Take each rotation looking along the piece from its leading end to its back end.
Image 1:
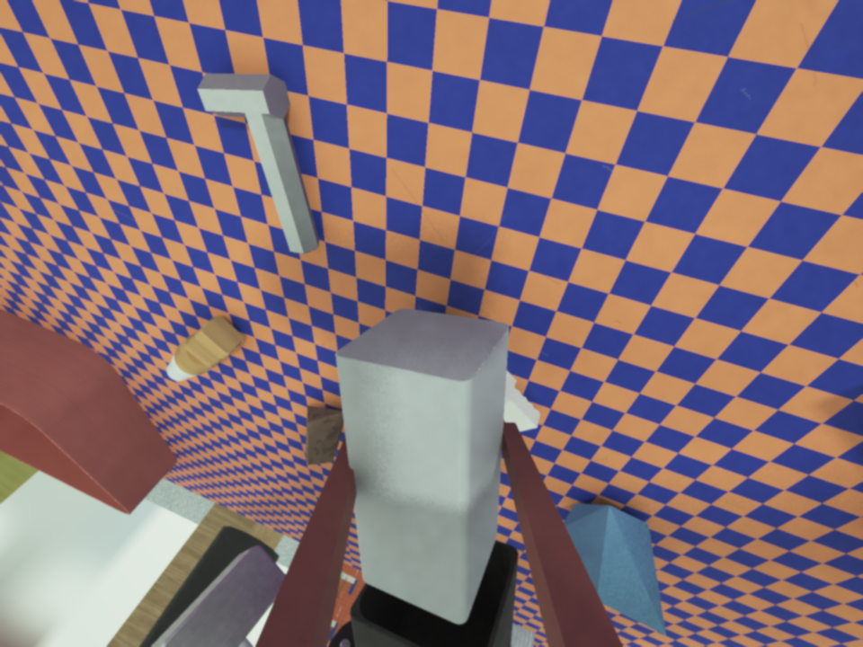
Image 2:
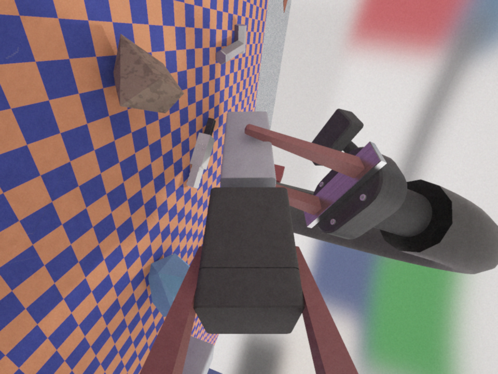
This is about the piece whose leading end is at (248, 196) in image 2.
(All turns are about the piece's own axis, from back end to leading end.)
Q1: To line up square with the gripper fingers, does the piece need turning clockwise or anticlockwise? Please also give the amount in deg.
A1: 25° clockwise
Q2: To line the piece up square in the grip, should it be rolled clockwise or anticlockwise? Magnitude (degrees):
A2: 25° clockwise
